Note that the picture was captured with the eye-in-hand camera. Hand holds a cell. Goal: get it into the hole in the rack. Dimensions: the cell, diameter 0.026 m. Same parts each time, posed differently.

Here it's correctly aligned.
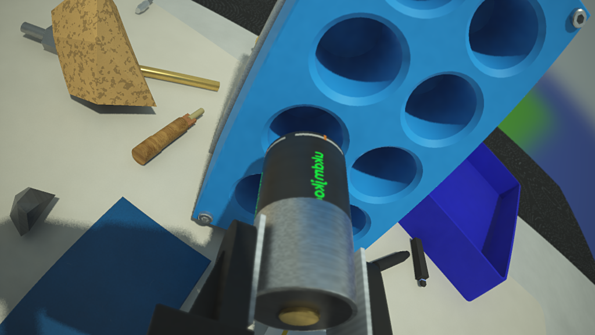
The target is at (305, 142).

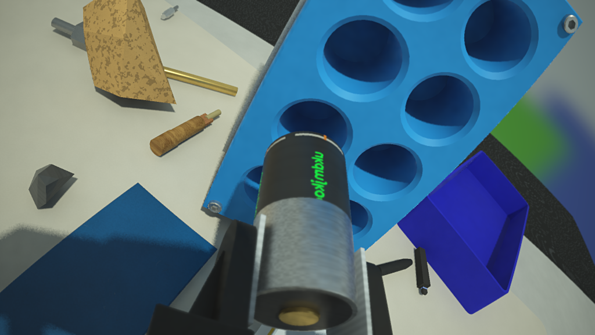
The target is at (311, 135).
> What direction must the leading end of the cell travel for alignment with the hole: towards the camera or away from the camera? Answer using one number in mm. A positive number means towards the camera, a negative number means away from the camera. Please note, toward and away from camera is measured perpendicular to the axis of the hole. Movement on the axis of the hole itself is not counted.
-2.1

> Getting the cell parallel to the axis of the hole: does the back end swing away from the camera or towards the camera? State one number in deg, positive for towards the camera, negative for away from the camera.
3
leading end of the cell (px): (304, 163)
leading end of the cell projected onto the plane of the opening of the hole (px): (309, 130)
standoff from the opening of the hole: 19.9 mm

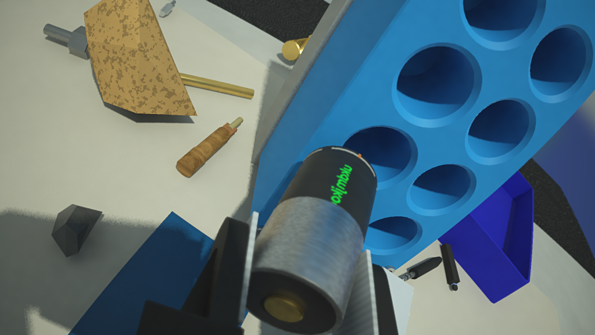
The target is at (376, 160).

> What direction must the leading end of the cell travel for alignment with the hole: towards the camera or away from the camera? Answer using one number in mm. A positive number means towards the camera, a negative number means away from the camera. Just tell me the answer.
-3.6

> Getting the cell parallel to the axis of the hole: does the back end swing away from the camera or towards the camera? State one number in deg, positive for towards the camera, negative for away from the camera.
-12
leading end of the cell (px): (338, 180)
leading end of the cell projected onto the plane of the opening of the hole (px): (336, 158)
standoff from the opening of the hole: 10.7 mm

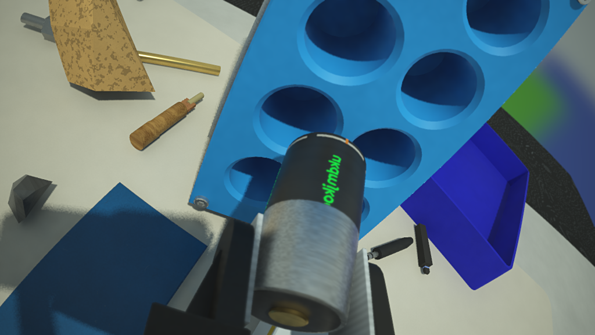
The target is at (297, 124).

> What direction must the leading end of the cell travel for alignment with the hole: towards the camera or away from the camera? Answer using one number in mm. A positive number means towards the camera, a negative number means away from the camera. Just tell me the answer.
5.7

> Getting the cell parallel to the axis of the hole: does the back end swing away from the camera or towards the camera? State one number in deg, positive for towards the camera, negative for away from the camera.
-1
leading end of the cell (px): (325, 164)
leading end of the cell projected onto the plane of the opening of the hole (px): (325, 138)
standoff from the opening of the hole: 12.7 mm

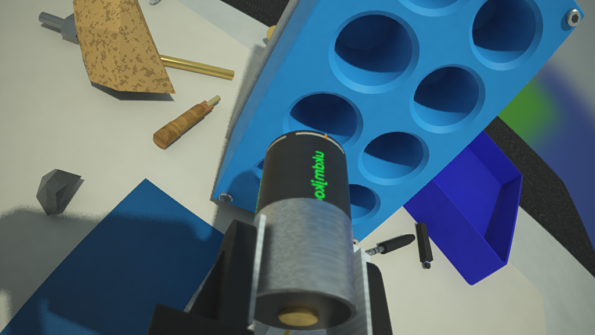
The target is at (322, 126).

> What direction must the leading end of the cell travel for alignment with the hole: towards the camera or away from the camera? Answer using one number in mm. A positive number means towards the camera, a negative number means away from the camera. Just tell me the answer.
-3.1

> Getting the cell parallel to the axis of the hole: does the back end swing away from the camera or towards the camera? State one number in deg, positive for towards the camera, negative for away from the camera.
-1
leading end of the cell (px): (305, 161)
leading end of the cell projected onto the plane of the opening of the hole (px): (307, 119)
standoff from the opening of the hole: 23.2 mm

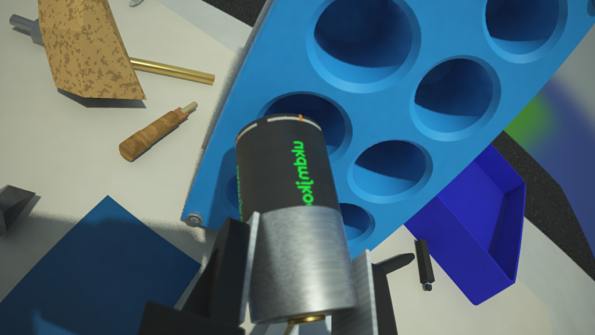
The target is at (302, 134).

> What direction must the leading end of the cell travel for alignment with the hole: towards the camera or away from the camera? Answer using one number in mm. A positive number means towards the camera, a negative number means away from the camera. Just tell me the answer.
-1.0

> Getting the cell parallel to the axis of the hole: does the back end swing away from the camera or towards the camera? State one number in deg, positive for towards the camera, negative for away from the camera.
17
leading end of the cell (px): (279, 140)
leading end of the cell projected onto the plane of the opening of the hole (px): (280, 130)
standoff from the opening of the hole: 5.2 mm
